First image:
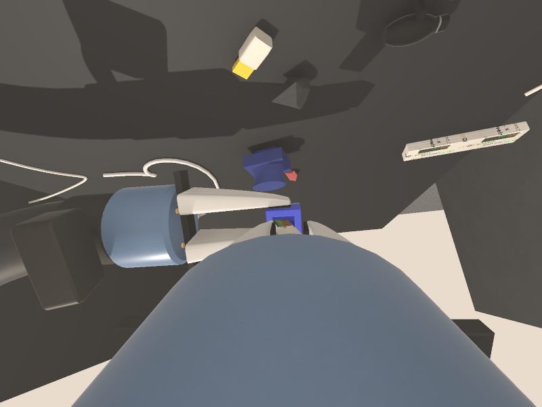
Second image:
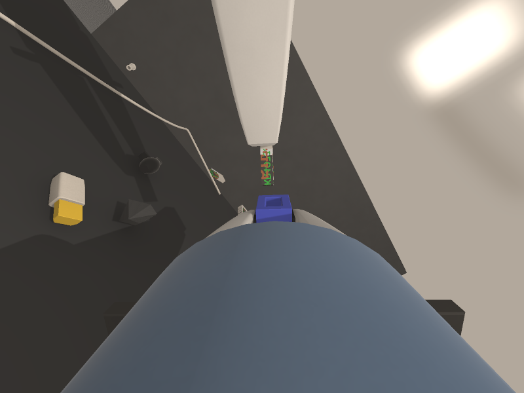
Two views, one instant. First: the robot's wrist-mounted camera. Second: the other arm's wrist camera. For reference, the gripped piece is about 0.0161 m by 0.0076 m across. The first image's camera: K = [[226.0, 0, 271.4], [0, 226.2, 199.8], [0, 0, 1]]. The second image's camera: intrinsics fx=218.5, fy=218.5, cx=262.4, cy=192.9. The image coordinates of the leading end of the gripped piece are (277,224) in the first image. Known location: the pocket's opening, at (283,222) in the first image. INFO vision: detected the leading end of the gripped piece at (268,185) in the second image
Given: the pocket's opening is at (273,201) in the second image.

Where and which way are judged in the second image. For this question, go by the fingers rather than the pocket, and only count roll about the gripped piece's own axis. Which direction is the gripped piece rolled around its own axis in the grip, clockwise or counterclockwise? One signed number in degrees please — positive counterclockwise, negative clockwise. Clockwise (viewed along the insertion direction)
0

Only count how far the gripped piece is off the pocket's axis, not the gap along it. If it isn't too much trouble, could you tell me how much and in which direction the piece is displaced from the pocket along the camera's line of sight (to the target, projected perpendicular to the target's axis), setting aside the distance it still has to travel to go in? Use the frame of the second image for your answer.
5 mm toward the camera

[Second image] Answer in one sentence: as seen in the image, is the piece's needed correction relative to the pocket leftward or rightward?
Its needed correction is rightward.

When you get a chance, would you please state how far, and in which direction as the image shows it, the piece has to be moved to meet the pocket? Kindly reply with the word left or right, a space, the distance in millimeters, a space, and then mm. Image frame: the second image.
right 3 mm

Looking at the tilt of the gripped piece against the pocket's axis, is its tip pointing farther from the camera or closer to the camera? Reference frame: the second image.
closer
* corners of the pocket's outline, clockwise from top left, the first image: (272,217), (294,216), (294,227), (273,228)
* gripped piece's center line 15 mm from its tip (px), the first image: (282,229)
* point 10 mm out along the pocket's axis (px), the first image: (283,226)
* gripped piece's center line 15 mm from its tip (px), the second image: (267,163)
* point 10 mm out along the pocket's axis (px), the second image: (273,187)
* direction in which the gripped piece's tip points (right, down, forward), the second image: [0.04, 1.00, 0.00]
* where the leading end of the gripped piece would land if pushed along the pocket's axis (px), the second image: (268,203)
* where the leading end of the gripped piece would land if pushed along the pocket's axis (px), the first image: (278,219)
